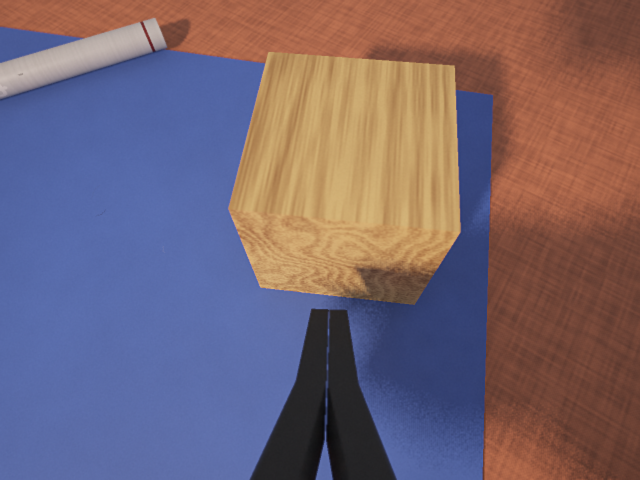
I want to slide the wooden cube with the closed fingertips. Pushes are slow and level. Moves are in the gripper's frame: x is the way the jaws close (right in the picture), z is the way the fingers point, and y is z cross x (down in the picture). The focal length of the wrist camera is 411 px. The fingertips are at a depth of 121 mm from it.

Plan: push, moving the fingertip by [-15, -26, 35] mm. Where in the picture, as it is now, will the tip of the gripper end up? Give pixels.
[288, 207]

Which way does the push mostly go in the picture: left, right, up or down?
up

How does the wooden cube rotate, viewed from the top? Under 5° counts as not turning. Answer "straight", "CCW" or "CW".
CW

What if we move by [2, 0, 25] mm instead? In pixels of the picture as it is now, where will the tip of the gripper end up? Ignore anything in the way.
[334, 289]

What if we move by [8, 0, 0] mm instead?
[355, 337]

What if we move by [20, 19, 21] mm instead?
[383, 342]

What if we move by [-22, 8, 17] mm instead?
[263, 320]

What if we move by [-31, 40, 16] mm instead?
[245, 389]

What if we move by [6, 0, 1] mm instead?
[350, 336]

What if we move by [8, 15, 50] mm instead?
[347, 286]
